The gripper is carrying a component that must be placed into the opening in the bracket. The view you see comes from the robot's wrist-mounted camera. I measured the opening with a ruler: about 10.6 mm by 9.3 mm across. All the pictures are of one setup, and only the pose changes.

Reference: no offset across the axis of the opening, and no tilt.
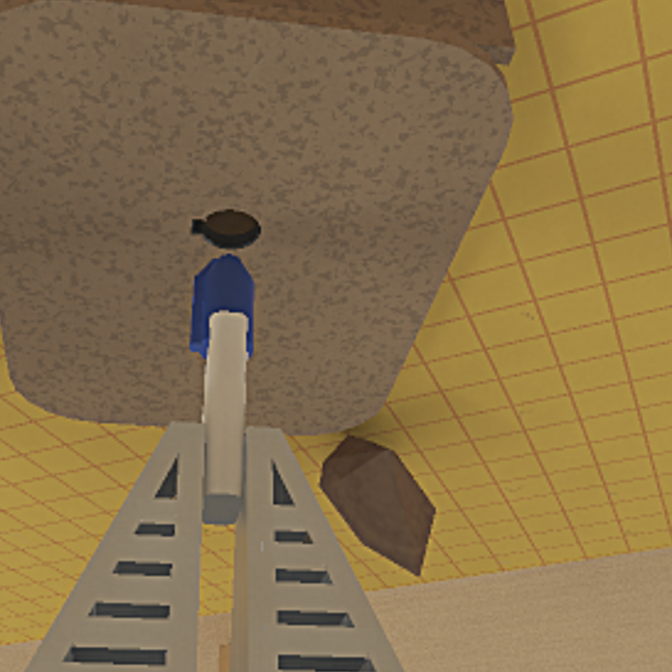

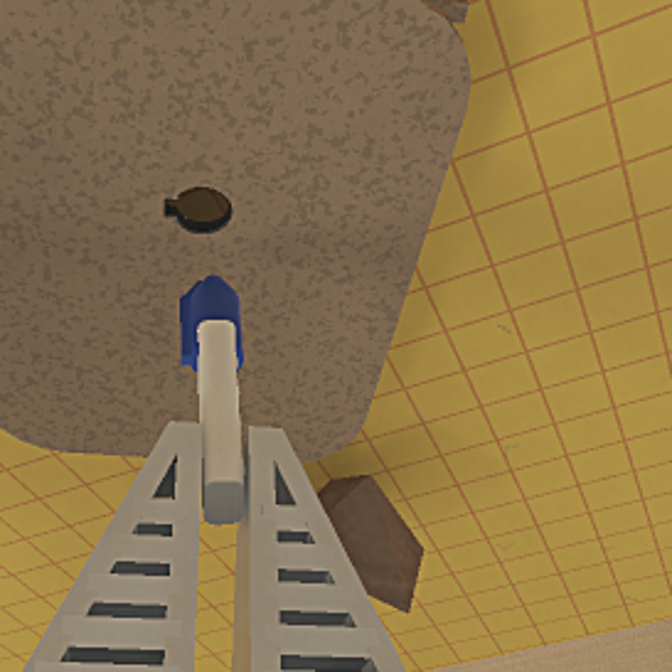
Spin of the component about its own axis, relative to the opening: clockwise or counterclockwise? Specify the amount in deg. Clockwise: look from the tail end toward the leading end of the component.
counterclockwise, 5 degrees
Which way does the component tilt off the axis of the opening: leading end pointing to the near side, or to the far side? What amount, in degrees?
0 degrees
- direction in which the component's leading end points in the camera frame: [-0.08, -0.69, 0.72]
